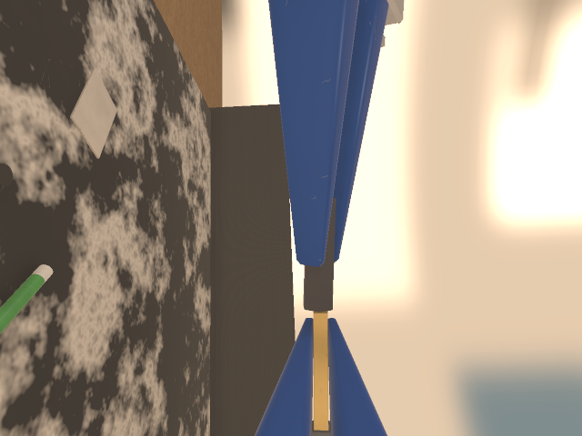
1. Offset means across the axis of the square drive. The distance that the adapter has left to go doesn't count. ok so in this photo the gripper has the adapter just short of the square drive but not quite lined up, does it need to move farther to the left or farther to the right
farther to the right
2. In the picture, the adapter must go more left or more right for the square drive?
More right
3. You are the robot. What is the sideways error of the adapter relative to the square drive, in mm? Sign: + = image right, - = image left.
-1 mm
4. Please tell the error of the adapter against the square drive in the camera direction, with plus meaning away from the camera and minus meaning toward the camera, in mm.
-3 mm
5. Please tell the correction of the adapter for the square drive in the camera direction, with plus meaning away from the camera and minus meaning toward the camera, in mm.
+3 mm
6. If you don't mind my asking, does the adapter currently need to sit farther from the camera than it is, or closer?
farther
